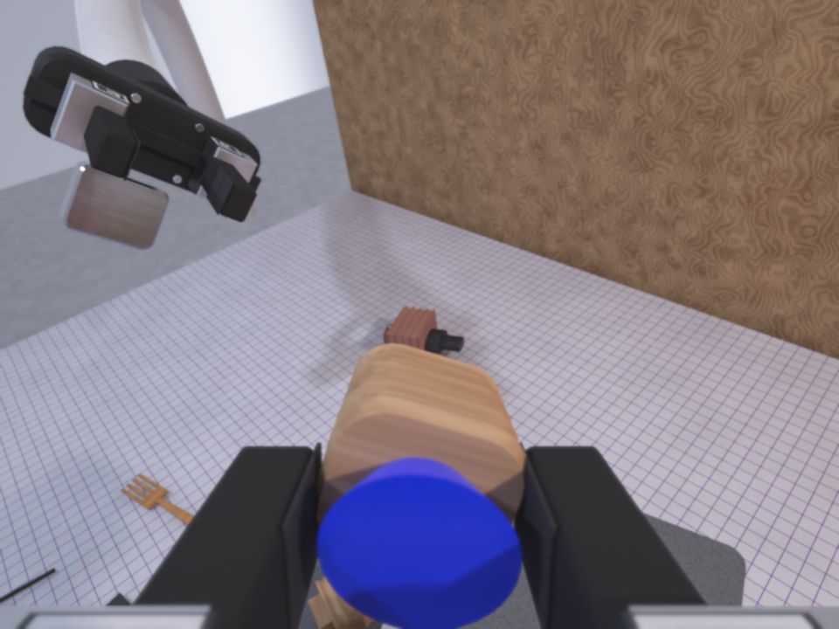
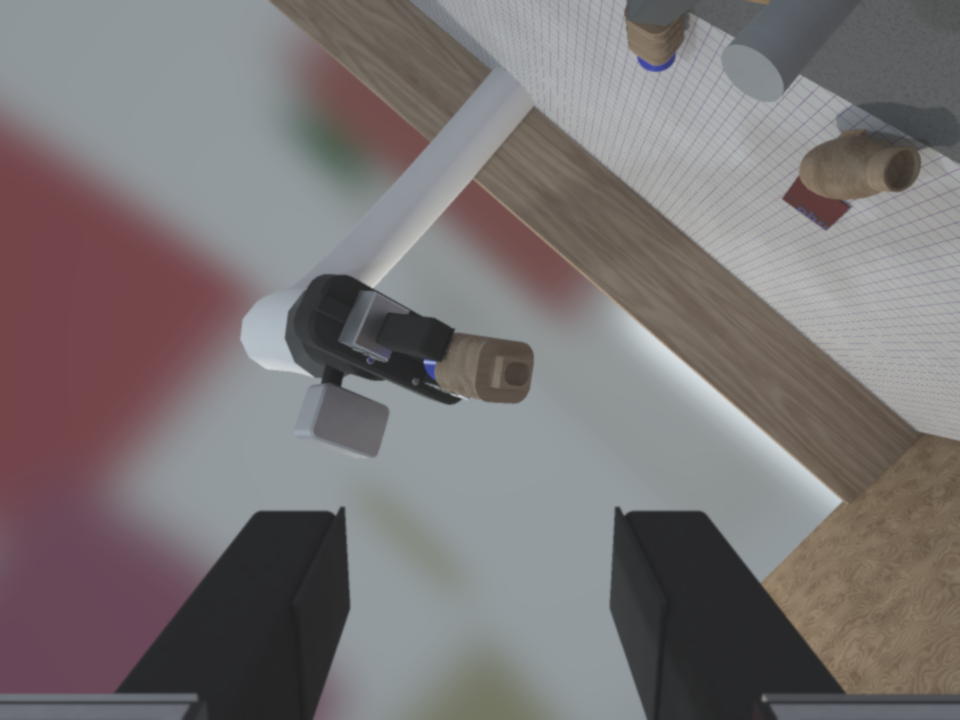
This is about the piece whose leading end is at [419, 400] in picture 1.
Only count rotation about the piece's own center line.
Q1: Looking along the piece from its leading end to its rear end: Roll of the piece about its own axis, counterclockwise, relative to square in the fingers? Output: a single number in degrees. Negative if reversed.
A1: +17
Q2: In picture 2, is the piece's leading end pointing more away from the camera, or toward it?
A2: toward
